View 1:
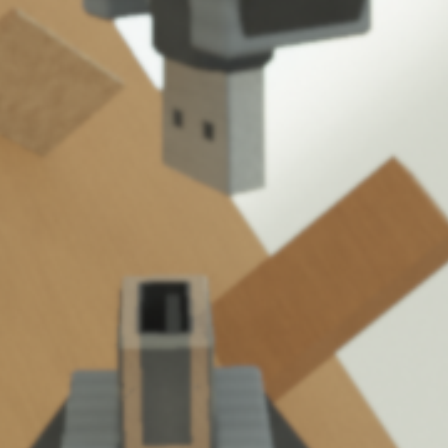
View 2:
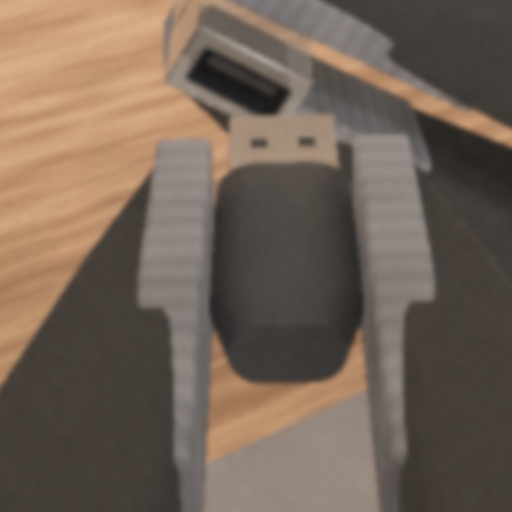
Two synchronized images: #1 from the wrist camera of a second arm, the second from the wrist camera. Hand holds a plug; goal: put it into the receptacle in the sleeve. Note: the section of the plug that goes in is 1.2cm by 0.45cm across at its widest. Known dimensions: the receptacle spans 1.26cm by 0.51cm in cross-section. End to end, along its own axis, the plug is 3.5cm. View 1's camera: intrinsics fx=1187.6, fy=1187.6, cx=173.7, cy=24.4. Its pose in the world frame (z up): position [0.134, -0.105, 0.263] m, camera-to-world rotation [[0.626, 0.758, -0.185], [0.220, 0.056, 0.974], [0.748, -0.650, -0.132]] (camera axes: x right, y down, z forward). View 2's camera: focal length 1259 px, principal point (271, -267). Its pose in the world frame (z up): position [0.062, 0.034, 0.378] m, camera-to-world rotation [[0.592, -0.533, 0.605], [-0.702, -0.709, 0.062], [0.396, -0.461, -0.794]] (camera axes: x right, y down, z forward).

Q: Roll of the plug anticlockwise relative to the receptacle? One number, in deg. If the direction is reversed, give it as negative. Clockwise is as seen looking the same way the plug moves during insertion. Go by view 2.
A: +31
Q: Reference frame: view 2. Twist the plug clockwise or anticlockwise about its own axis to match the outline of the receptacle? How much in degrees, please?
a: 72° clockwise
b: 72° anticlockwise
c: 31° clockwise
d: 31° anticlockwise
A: c
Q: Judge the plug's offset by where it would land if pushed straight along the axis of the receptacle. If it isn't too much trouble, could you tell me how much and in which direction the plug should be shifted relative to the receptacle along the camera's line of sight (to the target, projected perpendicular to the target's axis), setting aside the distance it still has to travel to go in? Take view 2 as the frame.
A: 3 mm away from the camera
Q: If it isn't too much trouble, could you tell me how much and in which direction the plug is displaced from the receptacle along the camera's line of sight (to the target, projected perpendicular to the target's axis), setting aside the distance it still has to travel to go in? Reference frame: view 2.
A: 3 mm toward the camera
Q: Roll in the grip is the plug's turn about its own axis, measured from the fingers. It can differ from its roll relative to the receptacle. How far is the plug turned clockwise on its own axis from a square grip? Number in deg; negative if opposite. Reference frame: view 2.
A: 0
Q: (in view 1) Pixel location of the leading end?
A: (212, 177)
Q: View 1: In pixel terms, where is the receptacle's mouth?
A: (164, 306)
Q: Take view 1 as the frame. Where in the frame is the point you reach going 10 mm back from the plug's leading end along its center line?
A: (211, 77)
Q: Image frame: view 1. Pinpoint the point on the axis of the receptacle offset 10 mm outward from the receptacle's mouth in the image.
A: (162, 214)
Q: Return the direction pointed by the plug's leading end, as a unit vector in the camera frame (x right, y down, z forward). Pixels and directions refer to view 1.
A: [0.02, 0.98, 0.19]
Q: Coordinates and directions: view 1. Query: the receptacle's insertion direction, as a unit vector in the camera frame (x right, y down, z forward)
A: [0.02, 0.98, 0.19]
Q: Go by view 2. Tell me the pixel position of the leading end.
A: (282, 131)
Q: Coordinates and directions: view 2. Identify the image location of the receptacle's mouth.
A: (238, 84)
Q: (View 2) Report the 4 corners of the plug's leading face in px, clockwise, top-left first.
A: (230, 115), (333, 113), (334, 147), (231, 149)
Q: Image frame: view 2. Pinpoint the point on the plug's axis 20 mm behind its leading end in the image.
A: (285, 243)
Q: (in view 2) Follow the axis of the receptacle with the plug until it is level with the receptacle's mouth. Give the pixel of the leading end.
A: (280, 65)
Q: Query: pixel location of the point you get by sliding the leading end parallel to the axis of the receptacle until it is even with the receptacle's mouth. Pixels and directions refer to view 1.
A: (214, 319)
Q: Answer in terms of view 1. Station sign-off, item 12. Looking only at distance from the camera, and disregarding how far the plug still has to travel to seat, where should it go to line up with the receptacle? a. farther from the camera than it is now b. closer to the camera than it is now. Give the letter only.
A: a
